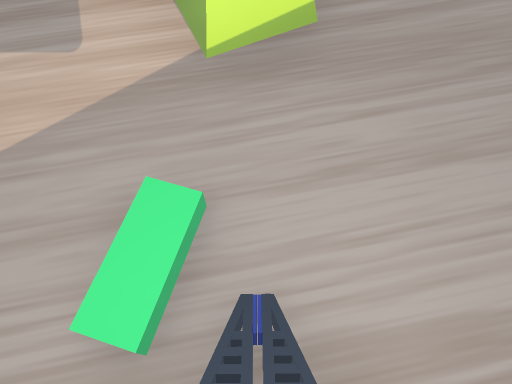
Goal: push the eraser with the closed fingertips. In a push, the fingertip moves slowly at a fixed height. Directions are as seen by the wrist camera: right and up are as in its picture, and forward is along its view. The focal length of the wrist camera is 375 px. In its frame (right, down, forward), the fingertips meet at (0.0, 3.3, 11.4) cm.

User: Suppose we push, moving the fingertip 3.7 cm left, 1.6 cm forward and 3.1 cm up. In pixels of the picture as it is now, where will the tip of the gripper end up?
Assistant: (150, 198)

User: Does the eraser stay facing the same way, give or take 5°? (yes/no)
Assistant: no
